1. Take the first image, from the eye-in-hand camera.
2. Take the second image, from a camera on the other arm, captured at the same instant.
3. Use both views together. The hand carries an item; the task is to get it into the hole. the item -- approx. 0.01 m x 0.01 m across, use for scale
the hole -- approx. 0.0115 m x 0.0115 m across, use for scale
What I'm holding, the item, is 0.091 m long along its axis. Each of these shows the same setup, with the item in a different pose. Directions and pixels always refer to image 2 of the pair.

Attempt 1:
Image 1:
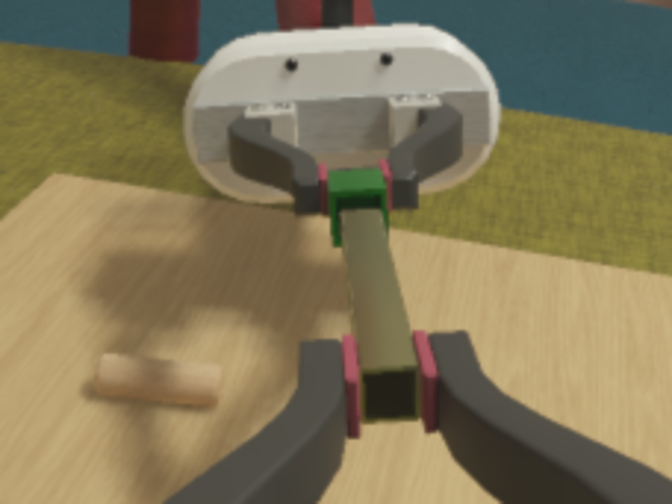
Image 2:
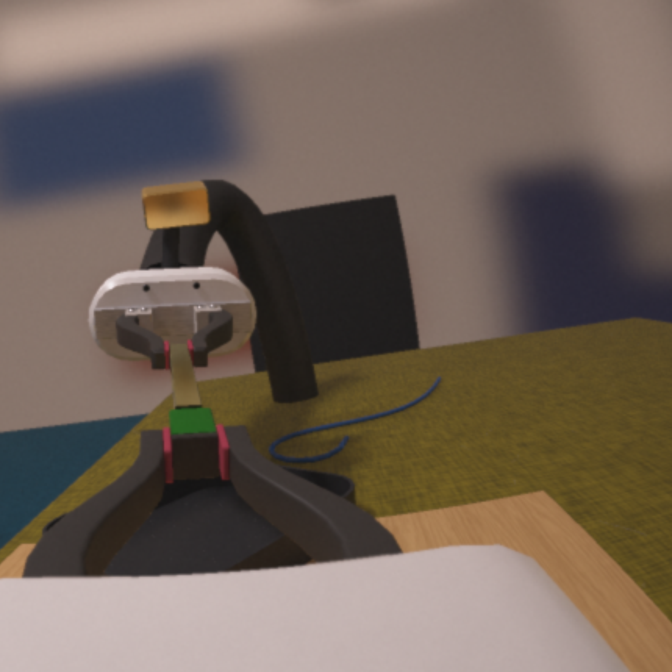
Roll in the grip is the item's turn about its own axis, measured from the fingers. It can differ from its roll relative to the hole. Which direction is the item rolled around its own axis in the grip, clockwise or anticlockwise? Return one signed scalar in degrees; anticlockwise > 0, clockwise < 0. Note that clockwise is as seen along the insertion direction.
0

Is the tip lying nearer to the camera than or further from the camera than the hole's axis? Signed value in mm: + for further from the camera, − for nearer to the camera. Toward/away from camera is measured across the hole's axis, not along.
0.0

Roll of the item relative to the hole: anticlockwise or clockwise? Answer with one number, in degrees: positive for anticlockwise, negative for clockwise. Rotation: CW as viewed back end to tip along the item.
0

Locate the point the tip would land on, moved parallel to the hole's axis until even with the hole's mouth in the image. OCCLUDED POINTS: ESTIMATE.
x=190, y=428

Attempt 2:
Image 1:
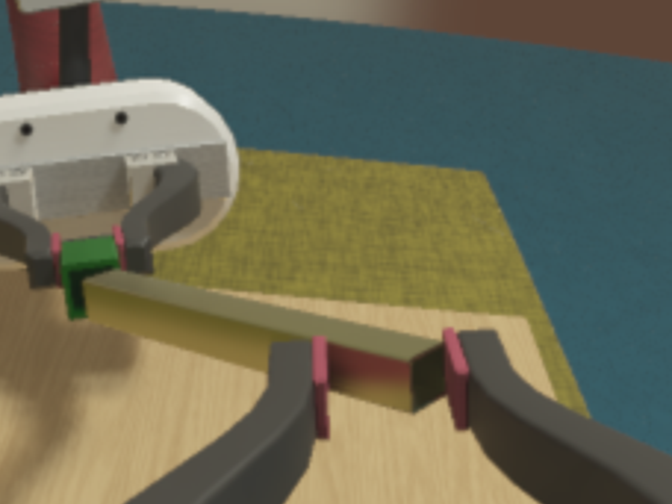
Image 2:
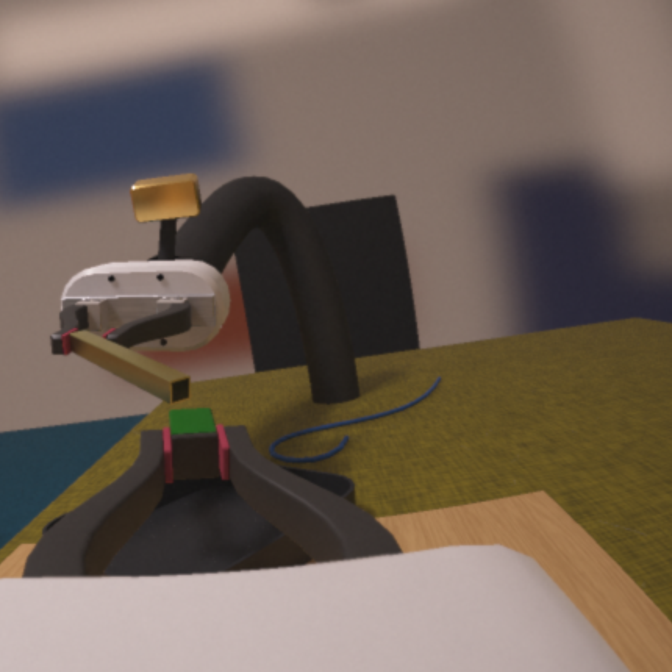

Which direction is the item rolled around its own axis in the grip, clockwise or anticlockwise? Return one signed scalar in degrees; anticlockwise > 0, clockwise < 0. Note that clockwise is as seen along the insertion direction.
+2

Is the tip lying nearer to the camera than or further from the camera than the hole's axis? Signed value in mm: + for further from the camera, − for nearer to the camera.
-6.3

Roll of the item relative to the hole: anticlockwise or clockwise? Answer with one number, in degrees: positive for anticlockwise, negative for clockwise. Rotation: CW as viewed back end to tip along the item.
0

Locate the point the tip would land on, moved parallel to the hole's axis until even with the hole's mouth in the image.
x=183, y=412

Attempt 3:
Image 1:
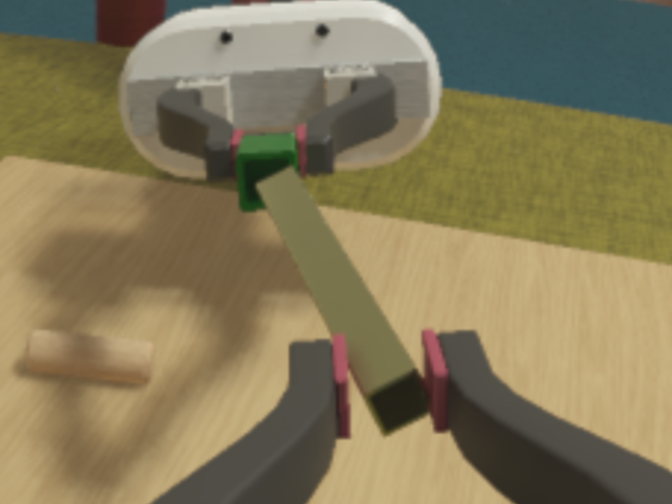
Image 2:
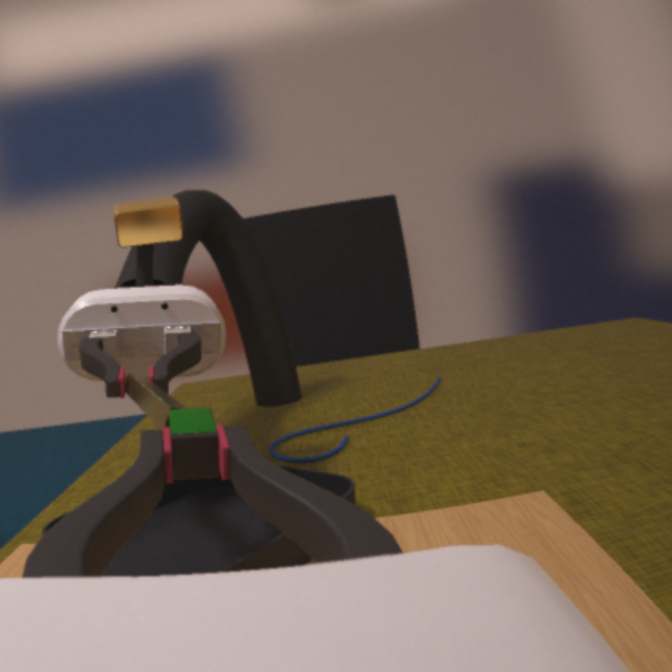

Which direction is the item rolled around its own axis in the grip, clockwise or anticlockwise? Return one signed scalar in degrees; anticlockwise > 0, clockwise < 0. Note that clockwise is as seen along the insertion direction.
+20

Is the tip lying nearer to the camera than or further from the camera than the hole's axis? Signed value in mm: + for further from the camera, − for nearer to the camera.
+0.6

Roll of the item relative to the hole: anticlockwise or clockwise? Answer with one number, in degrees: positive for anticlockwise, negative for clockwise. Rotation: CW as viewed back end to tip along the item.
+21

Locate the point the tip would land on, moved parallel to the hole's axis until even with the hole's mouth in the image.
x=180, y=431

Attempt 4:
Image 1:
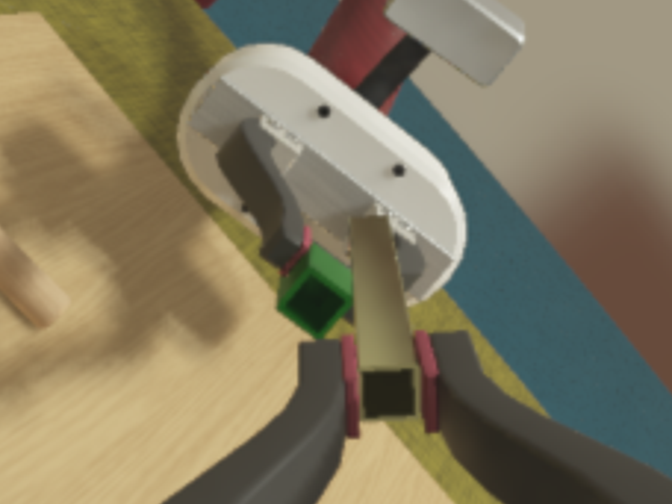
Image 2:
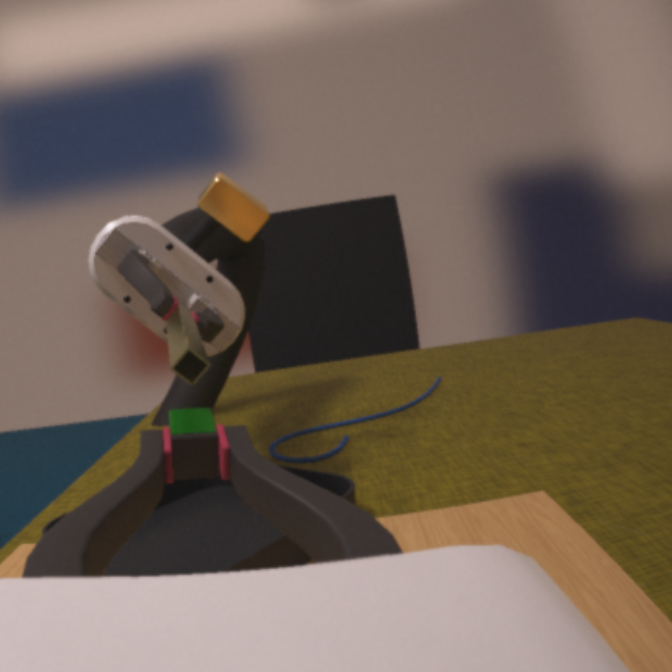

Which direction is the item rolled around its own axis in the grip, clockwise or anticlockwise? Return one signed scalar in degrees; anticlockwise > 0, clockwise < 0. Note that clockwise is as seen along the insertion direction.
0

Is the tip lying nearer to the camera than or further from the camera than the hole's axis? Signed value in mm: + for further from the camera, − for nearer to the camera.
-22.1

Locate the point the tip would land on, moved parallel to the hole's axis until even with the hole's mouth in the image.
x=190, y=366

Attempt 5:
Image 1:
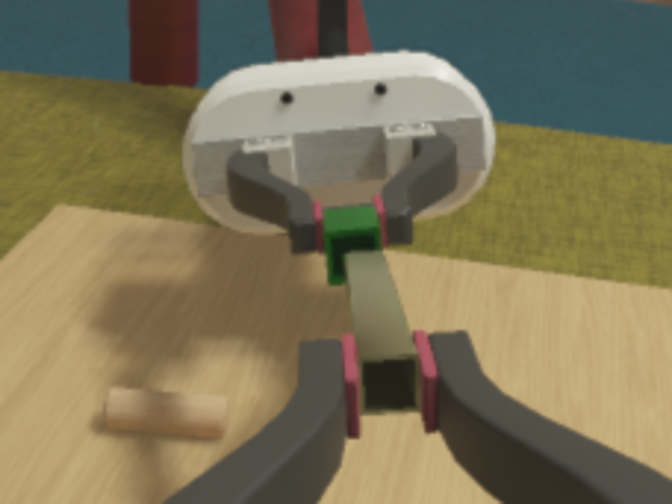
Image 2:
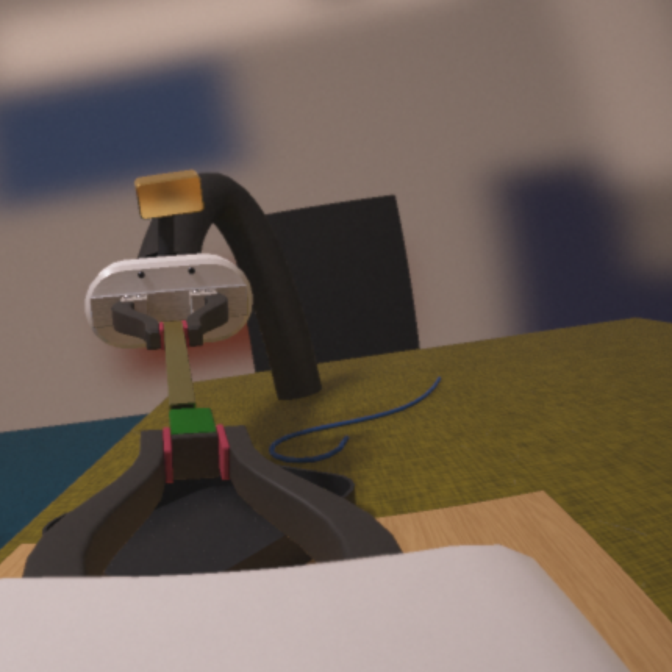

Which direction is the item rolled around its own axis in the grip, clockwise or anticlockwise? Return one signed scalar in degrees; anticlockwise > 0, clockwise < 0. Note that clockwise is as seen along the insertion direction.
0

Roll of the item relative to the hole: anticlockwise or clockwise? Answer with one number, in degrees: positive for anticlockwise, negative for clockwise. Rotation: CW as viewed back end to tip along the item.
-2

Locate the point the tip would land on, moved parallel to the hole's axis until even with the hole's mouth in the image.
x=184, y=428

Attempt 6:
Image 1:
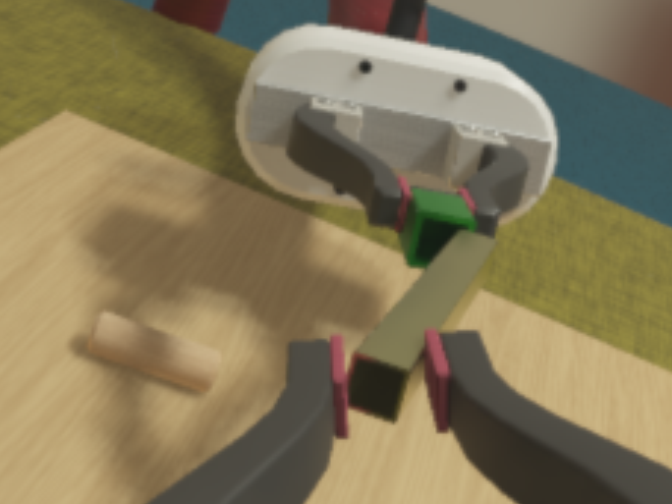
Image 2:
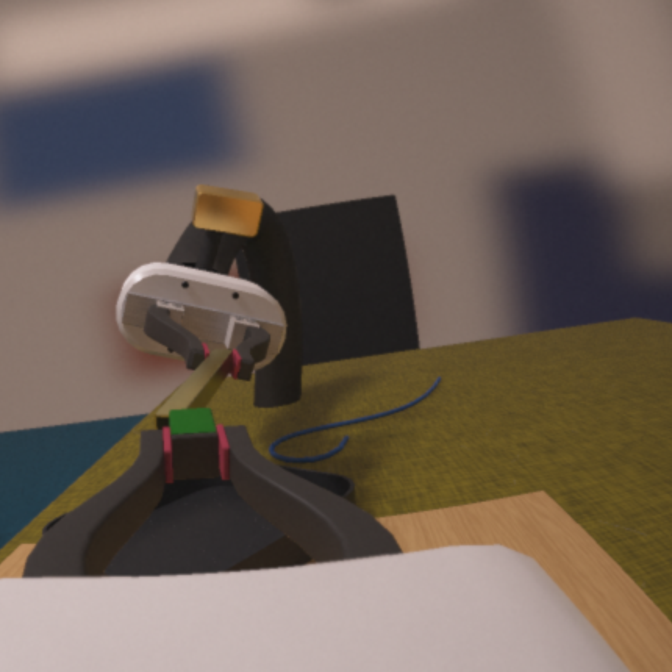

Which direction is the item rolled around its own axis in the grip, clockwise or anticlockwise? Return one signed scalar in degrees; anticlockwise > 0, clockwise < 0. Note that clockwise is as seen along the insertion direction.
-17

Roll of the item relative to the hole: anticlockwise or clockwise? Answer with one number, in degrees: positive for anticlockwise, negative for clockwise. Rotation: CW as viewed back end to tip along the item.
-1

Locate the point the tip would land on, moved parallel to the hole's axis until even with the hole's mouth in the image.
x=167, y=430
